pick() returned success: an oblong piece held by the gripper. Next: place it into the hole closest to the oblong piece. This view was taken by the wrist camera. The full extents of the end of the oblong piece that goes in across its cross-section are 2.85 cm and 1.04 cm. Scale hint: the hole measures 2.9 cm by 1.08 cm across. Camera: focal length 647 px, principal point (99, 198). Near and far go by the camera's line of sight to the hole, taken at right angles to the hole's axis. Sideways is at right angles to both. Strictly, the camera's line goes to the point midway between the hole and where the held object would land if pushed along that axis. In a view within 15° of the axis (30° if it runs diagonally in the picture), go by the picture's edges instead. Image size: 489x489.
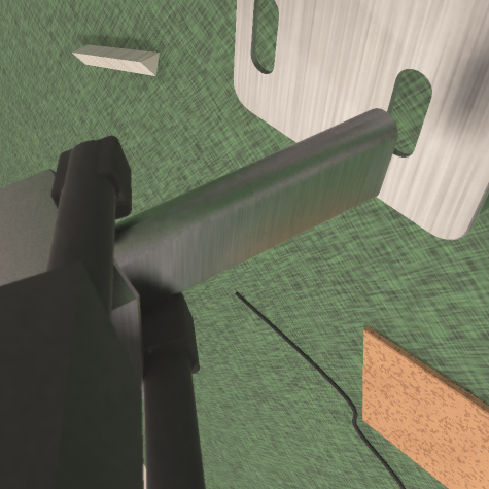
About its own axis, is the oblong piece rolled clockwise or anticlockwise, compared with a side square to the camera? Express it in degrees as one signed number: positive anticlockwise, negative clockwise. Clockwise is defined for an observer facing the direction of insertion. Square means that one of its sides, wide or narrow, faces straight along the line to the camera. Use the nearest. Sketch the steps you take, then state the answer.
Across its tip, its midline runs from (359, 143) to (388, 167)
Square to the camera, that would run from (363, 136) to (383, 173)
So it's rolled about 34° anticlockwise
Final answer: 34

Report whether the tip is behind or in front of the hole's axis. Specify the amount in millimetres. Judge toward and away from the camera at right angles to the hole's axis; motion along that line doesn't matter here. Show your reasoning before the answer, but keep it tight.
Tip at (373, 154), hole at (405, 115)
Gap along the axis ≈ 18.3 mm
Pushed straight in, it lands at (420, 123)
Its miss has a component of 7.2 px toward the viewer
Scale that way ≈ 2.85 px/mm
Offset = 7.2 / 2.85 = 2.5 mm
Final answer: 2.5 mm in front

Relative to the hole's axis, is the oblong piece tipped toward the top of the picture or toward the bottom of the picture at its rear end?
Up

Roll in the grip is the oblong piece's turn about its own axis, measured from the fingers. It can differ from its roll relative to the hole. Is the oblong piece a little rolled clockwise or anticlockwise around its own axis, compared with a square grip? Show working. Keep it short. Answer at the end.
Across its tip, its midline runs from (359, 143) to (388, 167)
Square in the fingers, that would run from (358, 150) to (389, 159)
So it's rolled about 25° clockwise
Final answer: Clockwise

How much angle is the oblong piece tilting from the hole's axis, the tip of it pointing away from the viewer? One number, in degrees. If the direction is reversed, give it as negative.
-3

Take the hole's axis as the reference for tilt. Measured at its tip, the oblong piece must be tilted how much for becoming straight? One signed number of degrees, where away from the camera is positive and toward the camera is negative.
+3°
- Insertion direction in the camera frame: [0.82, -0.48, 0.32]
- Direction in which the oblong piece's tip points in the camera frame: [0.89, -0.38, 0.25]
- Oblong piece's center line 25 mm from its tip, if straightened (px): (303, 201)
